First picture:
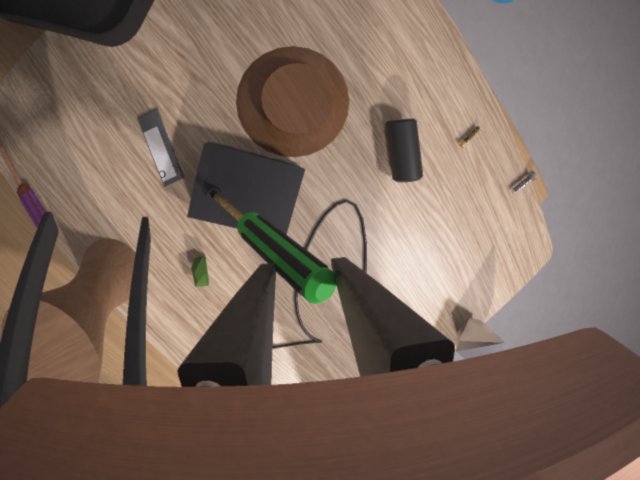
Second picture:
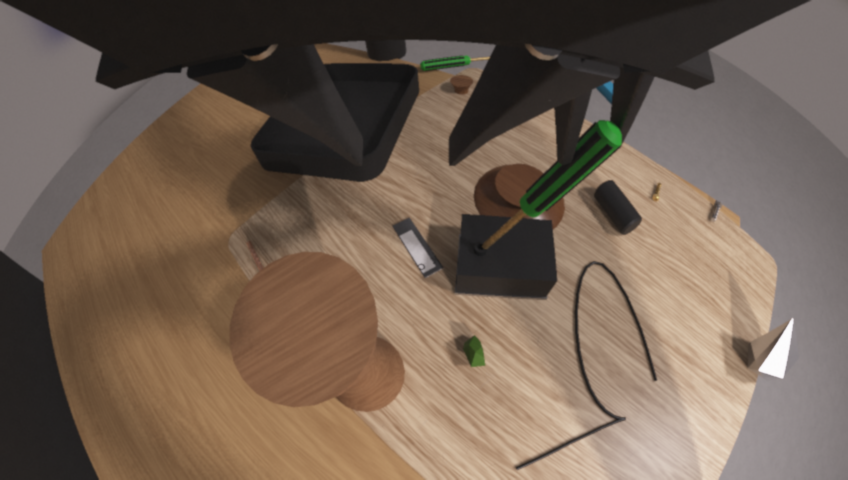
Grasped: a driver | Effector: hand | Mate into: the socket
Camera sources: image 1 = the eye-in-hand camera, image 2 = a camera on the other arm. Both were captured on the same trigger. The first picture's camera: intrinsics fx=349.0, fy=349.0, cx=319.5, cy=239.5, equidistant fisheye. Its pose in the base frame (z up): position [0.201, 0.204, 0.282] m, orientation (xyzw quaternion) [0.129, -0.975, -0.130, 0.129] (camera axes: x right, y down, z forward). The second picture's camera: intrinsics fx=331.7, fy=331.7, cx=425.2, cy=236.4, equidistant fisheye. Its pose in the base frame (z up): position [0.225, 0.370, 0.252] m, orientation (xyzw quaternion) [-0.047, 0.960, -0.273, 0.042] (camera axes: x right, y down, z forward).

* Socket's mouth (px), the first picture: [213, 194]
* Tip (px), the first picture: [217, 196]
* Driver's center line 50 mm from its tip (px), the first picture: [244, 220]
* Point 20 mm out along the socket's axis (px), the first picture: [211, 199]
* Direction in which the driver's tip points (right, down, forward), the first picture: [-0.56, -0.38, 0.74]
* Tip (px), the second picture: [484, 246]
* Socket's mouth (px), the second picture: [480, 246]
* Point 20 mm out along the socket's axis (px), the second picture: [483, 232]
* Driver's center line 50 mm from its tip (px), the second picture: [522, 212]
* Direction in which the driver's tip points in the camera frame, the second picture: [-0.33, 0.43, 0.84]
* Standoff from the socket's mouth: 1.8 mm
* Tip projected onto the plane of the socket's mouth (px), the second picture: [484, 247]
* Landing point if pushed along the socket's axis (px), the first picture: [217, 196]

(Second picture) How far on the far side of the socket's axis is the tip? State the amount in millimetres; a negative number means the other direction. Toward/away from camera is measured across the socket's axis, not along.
-0.2

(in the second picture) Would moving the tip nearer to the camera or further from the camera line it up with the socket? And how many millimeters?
Further, 0.2 mm

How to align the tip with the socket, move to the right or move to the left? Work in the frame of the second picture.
Left

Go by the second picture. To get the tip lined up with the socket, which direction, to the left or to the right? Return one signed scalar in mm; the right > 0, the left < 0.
-2.8

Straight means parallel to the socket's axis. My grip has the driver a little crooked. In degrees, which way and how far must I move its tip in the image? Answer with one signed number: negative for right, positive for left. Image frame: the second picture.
-22.9°

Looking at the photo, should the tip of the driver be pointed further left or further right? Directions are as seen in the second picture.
It should be pointed further right.

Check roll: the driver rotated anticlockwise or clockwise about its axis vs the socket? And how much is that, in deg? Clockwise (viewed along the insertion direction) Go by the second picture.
Hard to tell from this view: somewhere between 7.0 degrees clockwise and 27.0 degrees anticlockwise. A closer look or another angle would help.
